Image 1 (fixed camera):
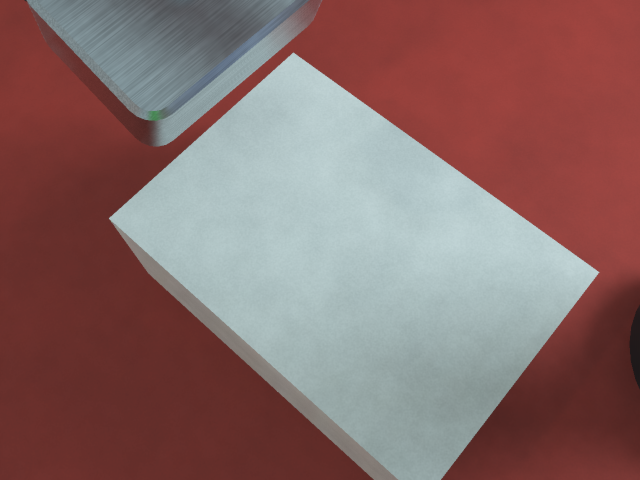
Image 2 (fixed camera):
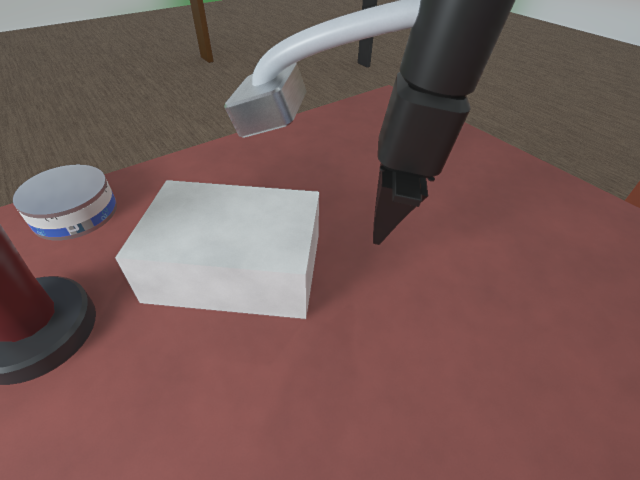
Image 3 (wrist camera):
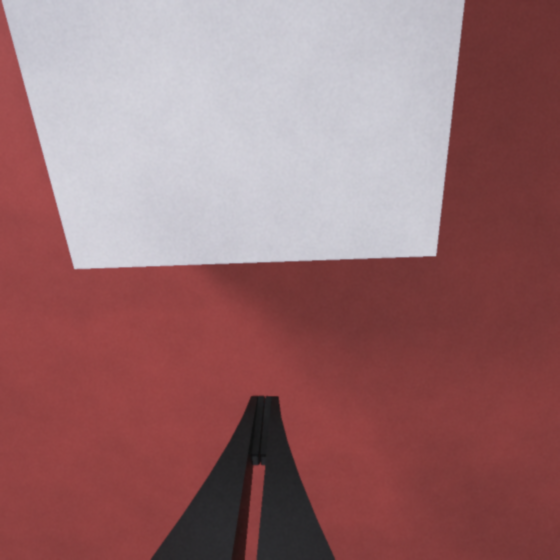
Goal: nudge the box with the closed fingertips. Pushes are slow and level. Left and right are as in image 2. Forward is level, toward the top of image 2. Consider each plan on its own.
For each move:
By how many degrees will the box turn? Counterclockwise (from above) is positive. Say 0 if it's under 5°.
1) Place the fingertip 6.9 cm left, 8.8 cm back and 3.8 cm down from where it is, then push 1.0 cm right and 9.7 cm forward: 34
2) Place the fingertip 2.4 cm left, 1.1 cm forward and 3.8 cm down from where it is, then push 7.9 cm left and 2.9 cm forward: 11
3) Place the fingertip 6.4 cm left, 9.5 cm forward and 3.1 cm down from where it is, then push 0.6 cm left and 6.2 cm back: -19
